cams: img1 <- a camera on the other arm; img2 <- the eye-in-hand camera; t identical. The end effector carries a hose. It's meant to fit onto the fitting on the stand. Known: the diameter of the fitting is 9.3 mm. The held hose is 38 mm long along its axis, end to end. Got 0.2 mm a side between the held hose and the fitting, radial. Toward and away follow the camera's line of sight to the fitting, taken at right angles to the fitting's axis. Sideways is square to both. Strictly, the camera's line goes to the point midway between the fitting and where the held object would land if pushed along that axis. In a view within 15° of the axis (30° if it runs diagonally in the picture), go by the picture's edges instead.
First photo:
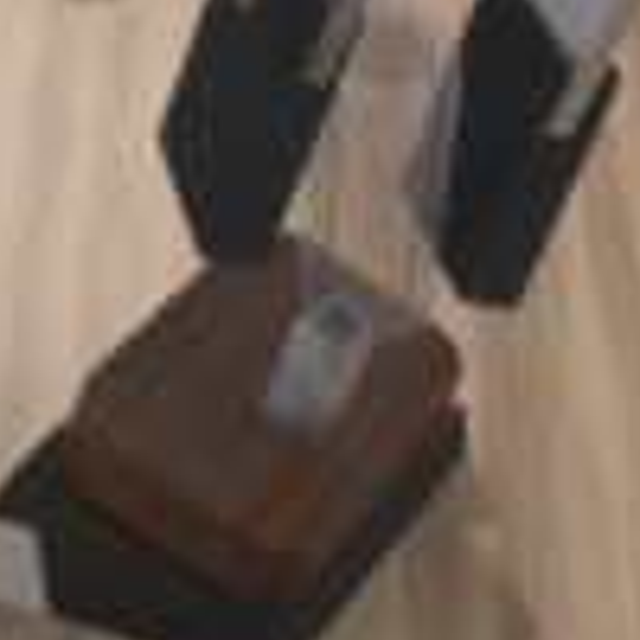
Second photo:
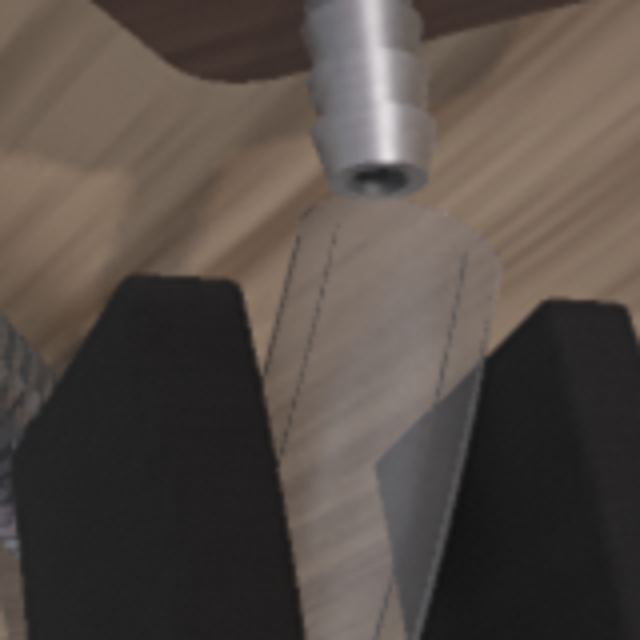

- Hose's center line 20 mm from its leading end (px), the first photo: (377, 174)
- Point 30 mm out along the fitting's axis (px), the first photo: (431, 131)
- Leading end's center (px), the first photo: (366, 294)
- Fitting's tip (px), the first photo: (341, 320)
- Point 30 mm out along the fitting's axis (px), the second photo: (395, 617)
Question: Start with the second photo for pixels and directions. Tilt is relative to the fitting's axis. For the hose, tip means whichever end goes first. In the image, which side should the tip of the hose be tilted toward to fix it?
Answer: Left
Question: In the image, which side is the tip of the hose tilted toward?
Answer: Right
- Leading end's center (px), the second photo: (400, 248)
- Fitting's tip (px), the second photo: (378, 182)
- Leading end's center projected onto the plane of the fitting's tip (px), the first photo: (353, 322)
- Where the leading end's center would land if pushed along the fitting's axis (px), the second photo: (394, 185)
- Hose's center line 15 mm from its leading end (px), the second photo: (353, 450)
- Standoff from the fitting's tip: 5 mm
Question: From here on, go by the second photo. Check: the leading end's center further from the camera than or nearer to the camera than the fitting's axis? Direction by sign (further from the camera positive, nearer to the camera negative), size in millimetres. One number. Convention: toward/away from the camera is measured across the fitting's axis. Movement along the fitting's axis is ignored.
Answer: +1
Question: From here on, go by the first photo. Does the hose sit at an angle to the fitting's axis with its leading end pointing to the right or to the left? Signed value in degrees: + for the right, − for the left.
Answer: +13
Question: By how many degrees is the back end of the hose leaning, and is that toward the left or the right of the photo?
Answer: 13°, toward the left.
